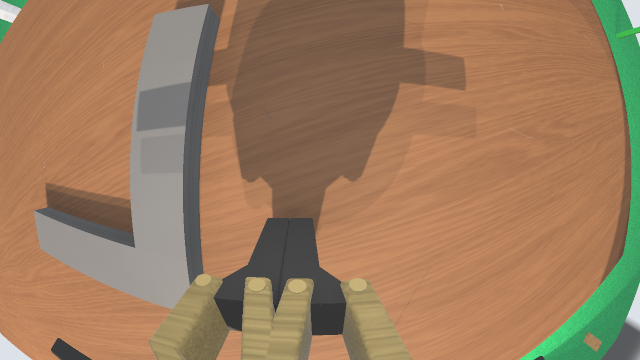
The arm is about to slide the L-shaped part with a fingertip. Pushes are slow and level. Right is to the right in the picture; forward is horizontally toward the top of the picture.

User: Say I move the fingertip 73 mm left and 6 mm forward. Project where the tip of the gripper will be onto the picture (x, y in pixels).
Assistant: (140, 214)

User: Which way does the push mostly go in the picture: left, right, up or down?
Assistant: left

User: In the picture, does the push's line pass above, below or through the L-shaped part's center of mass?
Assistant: Through it

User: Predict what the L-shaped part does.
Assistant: It slides along with almost no turn.

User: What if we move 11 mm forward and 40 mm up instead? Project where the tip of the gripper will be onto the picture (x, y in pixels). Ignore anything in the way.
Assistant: (272, 247)
